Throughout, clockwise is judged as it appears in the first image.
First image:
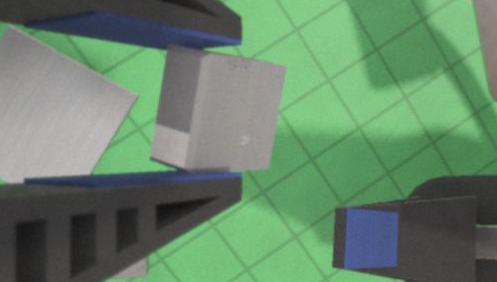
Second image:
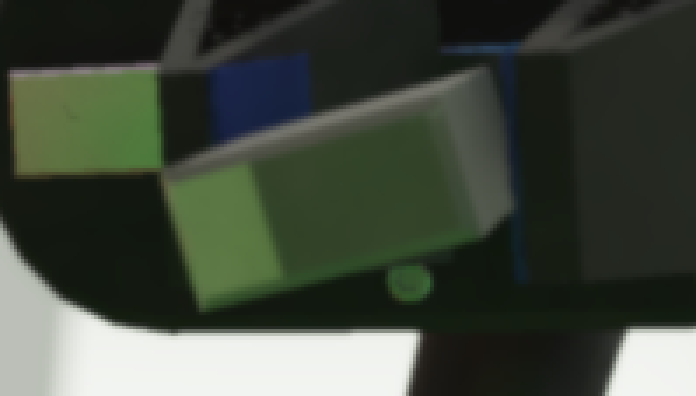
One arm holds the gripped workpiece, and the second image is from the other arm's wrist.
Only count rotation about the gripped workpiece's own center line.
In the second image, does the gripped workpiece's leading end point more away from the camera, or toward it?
toward
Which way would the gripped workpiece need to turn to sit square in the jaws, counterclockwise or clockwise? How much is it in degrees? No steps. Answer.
13.2 degrees counterclockwise
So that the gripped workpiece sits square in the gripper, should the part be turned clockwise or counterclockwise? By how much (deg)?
13.2 degrees counterclockwise
